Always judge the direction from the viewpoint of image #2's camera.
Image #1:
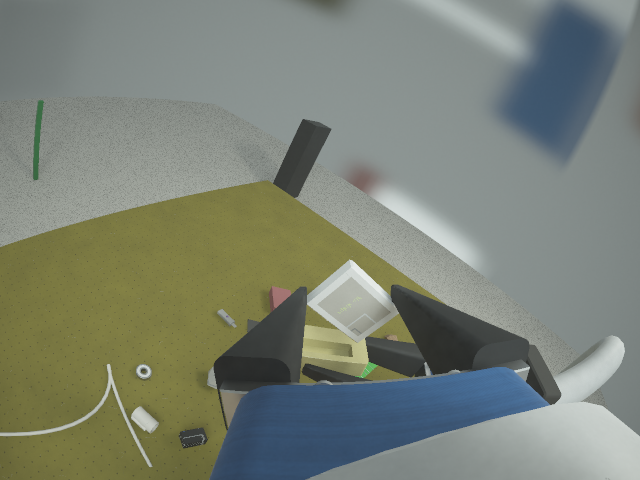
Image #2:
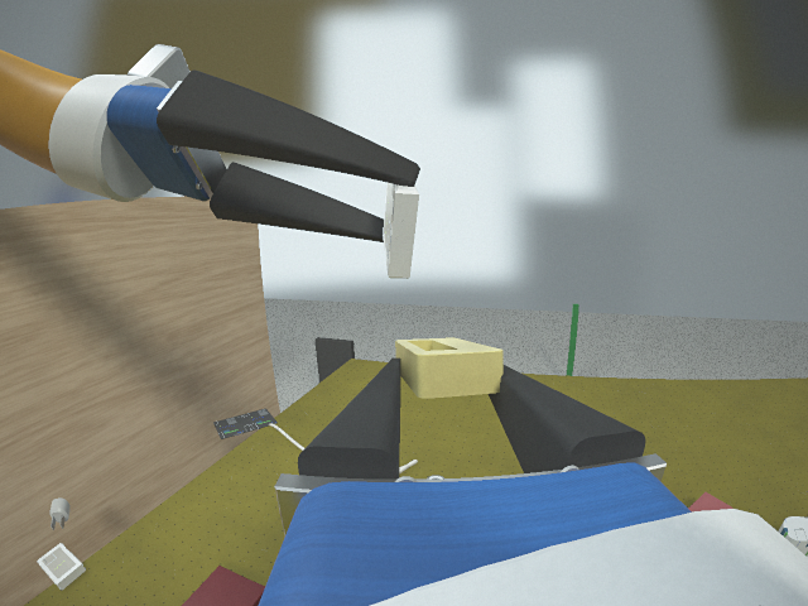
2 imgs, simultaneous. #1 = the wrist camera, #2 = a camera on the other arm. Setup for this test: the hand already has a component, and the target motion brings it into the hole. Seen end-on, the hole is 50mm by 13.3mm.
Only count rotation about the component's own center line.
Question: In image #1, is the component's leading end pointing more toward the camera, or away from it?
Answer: Away
